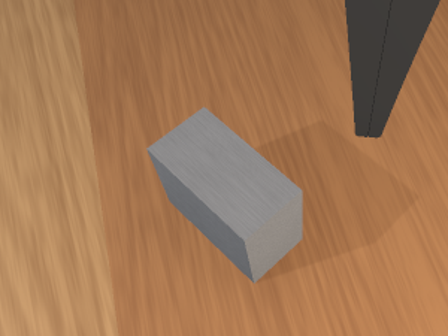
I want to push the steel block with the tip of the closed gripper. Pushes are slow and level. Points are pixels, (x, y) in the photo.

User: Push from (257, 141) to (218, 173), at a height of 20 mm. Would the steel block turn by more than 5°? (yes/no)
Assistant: yes
